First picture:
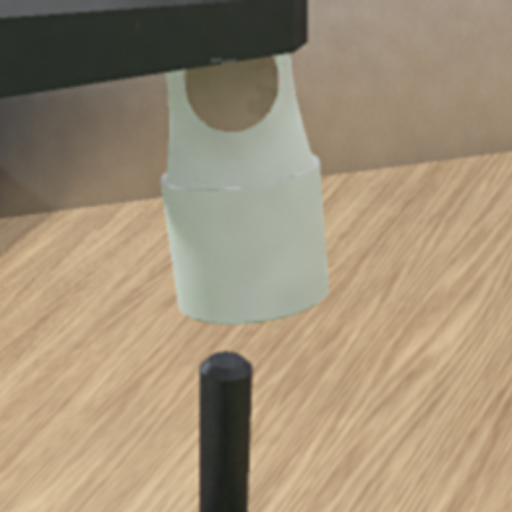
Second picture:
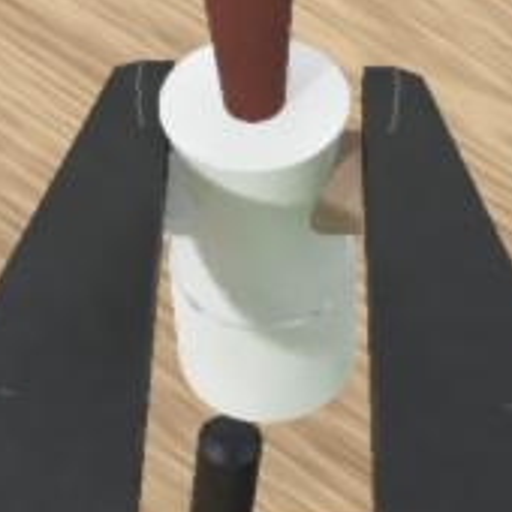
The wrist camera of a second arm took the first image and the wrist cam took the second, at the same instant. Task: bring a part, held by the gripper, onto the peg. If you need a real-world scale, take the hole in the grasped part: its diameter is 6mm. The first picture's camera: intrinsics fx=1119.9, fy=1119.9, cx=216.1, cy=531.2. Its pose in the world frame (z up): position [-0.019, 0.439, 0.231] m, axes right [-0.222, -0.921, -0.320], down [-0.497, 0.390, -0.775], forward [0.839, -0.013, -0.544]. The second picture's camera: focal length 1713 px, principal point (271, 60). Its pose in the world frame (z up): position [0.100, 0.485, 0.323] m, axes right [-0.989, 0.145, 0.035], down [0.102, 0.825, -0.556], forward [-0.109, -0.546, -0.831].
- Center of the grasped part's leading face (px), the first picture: (253, 298)
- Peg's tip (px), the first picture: (226, 359)
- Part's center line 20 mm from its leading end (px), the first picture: (230, 88)
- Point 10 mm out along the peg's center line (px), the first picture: (228, 271)
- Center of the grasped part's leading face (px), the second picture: (268, 349)
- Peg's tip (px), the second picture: (231, 432)
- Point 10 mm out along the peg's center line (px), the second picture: (241, 353)
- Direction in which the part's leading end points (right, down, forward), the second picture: [0.03, 0.72, 0.70]
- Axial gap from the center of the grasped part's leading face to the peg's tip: 8.1 mm
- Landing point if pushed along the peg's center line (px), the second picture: (259, 413)
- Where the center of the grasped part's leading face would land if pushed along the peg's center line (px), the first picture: (251, 370)
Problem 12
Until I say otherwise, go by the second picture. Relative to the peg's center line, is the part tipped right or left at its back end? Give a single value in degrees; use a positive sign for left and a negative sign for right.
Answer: 7
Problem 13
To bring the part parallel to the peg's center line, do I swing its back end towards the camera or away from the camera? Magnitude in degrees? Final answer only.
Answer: Away, 8 degrees
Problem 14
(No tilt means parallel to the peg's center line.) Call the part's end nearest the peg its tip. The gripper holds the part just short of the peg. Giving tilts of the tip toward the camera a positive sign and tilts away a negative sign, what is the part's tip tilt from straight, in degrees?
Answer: -8°
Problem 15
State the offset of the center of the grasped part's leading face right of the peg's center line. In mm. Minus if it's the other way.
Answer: 2.2
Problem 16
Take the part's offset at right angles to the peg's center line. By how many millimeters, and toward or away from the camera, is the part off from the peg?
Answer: 2.6 mm away from the camera.
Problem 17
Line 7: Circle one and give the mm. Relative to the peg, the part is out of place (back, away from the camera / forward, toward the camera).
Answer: Back, away from the camera, 2.6 mm
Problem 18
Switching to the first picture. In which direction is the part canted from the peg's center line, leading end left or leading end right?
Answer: Right
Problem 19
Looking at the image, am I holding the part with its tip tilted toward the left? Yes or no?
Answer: No
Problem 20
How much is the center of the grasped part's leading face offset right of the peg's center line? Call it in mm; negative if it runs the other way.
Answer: 2.6
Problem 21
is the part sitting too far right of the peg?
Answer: yes
